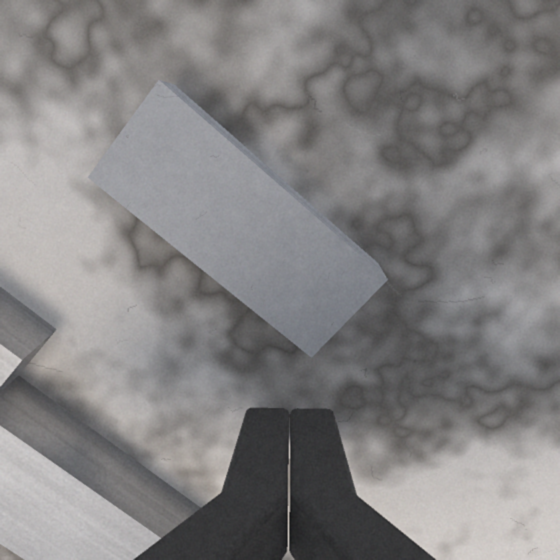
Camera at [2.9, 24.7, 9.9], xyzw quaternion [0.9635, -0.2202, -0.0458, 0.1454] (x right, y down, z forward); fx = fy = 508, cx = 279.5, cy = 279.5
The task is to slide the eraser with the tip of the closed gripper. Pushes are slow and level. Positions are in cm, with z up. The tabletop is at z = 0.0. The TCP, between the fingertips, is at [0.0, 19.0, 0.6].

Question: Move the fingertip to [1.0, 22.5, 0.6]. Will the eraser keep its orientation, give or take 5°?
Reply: No.

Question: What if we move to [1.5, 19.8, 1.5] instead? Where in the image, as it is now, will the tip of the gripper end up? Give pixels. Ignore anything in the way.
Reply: [340, 400]
